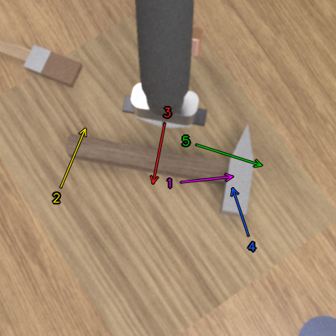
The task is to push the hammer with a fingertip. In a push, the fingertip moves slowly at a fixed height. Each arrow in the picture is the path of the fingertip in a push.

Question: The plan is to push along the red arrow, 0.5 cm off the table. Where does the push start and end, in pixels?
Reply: From (164, 123) to (153, 183)

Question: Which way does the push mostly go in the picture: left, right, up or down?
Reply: down

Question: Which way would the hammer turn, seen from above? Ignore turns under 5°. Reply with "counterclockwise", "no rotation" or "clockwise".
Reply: counterclockwise
